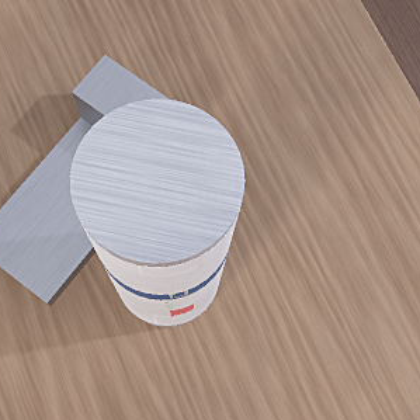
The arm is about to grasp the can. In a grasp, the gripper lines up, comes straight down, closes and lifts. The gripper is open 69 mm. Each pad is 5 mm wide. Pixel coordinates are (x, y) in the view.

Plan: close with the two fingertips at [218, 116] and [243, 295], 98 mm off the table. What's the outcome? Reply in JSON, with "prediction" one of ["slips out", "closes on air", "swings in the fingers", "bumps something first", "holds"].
{"prediction": "slips out"}
